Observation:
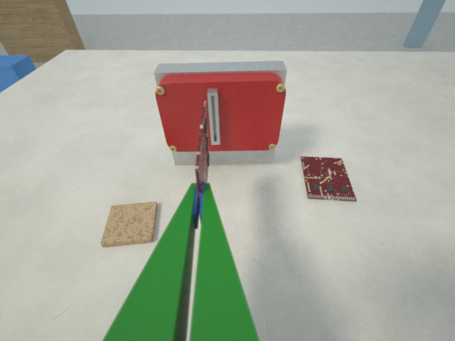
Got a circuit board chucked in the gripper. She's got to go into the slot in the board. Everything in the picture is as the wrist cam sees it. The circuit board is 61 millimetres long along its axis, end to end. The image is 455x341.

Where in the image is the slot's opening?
(214, 121)

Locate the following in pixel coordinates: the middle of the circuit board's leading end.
(206, 130)

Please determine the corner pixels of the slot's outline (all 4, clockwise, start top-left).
(211, 96), (213, 96), (216, 142), (214, 142)

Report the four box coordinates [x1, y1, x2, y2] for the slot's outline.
[211, 96, 216, 142]

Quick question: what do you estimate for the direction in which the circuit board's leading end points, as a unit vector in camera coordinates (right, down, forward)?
[0.00, -0.70, 0.71]

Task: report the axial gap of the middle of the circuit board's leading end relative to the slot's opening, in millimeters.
38.8

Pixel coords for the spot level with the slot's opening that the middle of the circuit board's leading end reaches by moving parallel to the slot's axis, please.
(209, 102)

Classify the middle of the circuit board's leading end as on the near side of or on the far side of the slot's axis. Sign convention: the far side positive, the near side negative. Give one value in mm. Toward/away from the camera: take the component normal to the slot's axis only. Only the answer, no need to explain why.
-17.1

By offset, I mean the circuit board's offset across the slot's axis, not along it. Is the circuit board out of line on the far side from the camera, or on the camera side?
On the camera side, 17.1 mm.
